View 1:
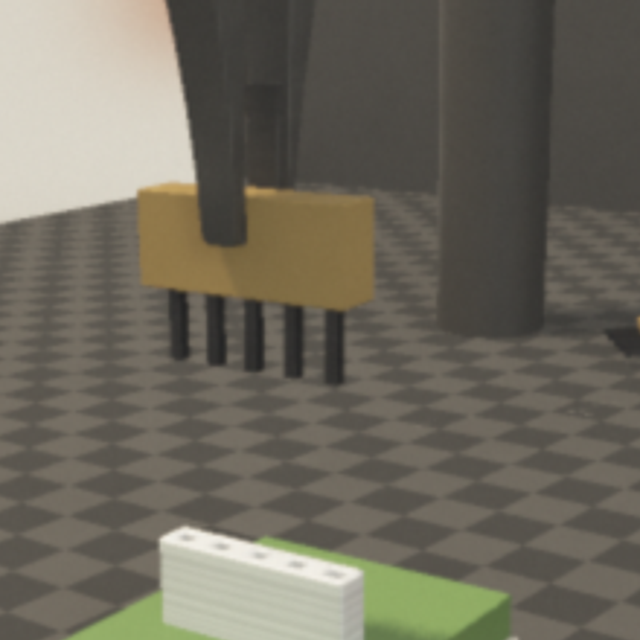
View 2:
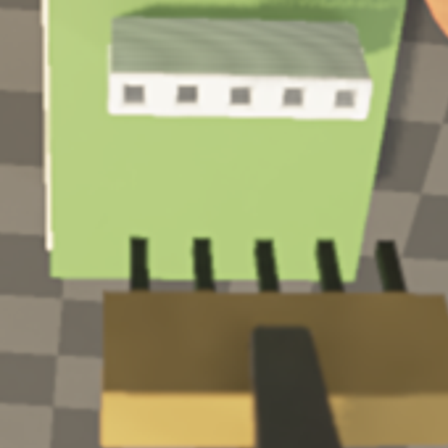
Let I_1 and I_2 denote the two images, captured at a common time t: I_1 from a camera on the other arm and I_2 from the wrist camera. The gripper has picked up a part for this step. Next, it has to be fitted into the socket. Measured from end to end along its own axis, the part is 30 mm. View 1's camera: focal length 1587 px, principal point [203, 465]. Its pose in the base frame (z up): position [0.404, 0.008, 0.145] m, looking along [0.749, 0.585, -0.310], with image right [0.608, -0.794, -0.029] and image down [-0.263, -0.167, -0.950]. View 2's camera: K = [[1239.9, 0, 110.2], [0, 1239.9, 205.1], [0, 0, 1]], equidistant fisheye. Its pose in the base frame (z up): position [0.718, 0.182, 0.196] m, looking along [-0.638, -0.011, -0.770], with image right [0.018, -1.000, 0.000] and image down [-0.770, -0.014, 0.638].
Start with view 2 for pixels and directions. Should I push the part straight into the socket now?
Yes. It's lined up and straight, so push it straight in.
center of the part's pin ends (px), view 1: [255, 370]
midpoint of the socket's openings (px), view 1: [258, 553]
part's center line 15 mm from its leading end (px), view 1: [253, 283]
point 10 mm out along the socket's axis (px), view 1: [257, 499]
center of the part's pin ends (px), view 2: [263, 245]
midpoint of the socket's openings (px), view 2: [241, 97]
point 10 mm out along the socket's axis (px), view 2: [247, 137]
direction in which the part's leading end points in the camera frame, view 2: [0.00, -0.64, 0.77]
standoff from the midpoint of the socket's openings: 33 mm
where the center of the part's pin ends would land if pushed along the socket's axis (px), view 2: [241, 98]
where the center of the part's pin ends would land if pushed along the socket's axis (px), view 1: [258, 553]
